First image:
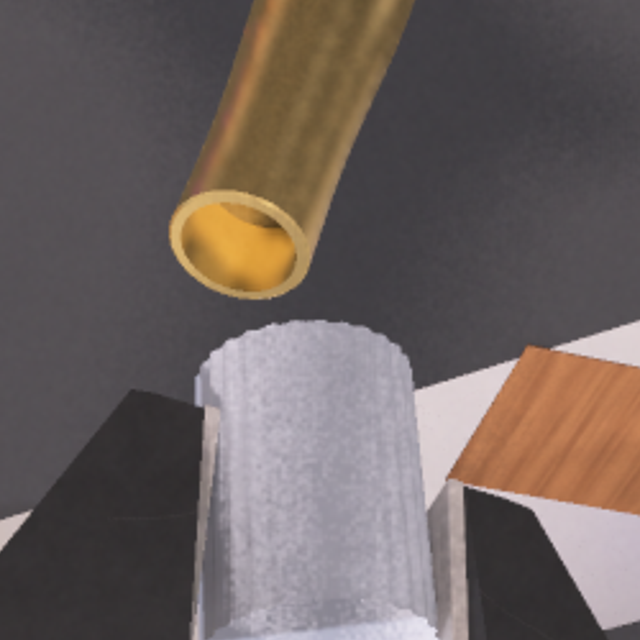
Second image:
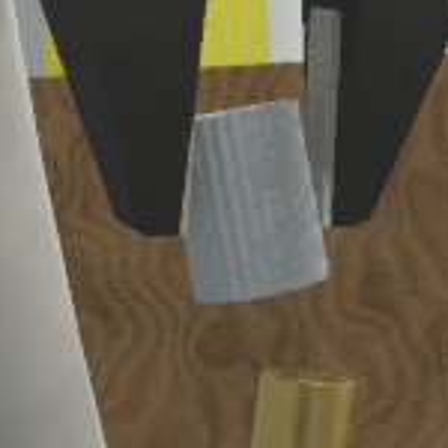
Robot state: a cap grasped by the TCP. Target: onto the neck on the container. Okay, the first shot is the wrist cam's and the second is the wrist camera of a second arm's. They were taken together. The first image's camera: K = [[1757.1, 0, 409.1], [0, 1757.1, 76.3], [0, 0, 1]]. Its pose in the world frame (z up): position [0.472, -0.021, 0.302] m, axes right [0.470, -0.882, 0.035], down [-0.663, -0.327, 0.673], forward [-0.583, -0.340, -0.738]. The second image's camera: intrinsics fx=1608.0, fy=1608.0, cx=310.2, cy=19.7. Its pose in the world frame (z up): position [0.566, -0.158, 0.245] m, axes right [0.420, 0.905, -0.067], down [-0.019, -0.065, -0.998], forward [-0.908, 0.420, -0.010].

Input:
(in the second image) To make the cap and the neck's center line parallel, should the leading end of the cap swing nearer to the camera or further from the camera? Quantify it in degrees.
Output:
Nearer, 6°
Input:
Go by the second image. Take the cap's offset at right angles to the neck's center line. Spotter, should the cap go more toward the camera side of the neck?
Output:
No
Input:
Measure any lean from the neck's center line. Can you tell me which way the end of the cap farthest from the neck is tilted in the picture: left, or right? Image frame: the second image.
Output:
Left
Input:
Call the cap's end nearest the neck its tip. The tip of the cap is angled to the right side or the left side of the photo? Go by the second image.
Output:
It is angled to the right side.
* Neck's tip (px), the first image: x=238, y=248
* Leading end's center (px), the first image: x=304, y=380
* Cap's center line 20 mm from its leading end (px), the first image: x=316, y=598
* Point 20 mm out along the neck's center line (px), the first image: x=175, y=411
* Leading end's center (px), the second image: x=262, y=286
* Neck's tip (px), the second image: x=309, y=376
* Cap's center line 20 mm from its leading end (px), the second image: x=235, y=143
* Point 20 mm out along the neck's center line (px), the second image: x=328, y=233
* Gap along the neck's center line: 11.6 mm
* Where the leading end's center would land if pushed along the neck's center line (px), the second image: x=250, y=372
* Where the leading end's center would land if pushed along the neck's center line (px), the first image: x=333, y=288
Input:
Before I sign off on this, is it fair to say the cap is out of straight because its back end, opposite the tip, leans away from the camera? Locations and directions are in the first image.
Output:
Yes
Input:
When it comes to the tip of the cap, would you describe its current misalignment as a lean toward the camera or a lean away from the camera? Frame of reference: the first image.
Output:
Toward
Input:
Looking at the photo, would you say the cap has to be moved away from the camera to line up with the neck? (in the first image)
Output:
No
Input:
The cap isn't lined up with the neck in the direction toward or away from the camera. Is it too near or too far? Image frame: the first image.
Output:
Too far
